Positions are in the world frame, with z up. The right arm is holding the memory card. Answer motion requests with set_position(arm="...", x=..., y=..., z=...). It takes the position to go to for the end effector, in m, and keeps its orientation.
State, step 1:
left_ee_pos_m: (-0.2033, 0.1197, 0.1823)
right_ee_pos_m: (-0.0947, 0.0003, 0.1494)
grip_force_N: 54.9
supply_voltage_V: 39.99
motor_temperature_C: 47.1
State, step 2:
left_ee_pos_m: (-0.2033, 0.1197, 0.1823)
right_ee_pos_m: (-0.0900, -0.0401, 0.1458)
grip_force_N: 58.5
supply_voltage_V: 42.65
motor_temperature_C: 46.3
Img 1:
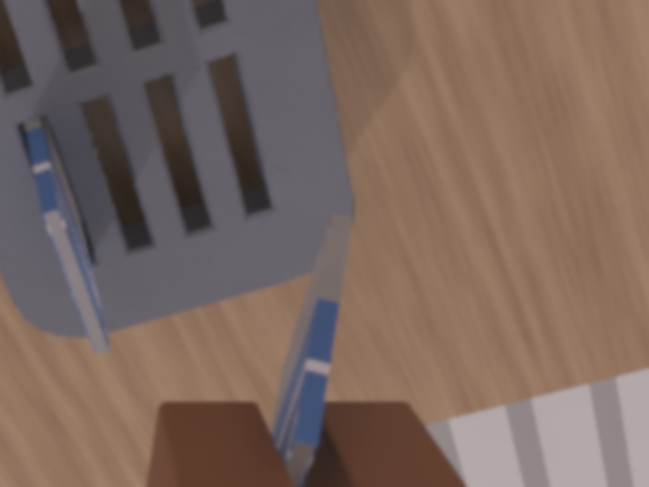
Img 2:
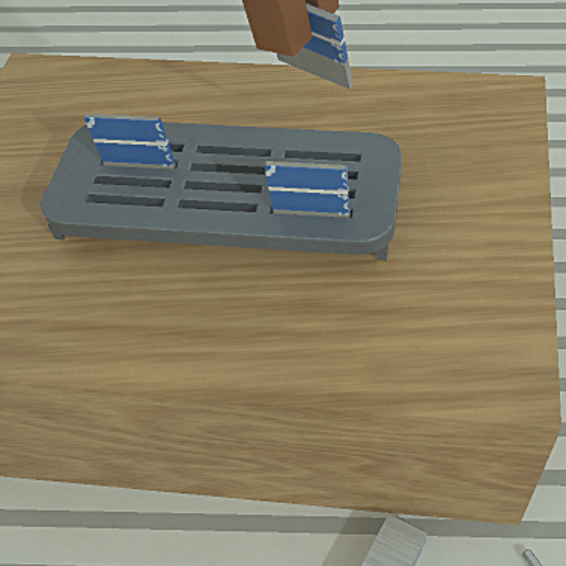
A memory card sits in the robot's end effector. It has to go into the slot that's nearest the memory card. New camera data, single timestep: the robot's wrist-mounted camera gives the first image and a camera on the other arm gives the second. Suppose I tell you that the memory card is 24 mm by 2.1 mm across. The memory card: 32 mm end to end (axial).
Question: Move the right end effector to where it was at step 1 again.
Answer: set_position(arm="right", x=-0.0947, y=0.0003, z=0.1494)
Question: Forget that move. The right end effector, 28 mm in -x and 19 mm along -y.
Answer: set_position(arm="right", x=-0.1180, y=-0.0591, z=0.1458)
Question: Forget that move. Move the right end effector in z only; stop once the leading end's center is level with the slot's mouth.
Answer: set_position(arm="right", x=-0.0900, y=-0.0401, z=0.1134)
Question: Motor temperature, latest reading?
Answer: 46.3 C
